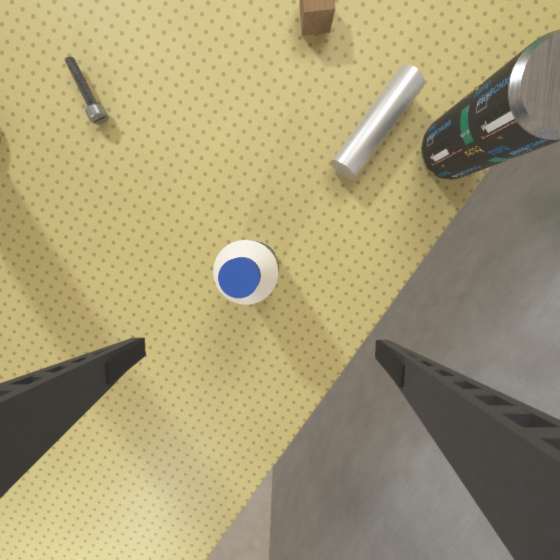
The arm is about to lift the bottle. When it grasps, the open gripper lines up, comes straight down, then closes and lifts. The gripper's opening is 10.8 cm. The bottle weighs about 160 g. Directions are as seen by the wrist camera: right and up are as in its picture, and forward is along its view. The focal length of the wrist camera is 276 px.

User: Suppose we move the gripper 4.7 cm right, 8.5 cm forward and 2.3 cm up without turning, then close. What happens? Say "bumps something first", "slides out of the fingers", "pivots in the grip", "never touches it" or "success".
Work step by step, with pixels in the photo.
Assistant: Open fingertips: [258, 291] and [398, 292]
Their height above the table: 10.0 cm
Way in: a finger hits the bottle at [254, 290].
Answer: bumps something first

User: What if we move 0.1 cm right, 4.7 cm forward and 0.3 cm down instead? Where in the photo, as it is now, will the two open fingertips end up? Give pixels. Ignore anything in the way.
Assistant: [183, 333] and [351, 334]

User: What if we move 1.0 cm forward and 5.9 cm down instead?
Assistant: [155, 459] and [368, 461]

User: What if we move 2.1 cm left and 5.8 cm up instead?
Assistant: [100, 223] and [329, 225]

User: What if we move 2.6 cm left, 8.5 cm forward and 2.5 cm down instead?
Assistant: [165, 352] and [304, 354]
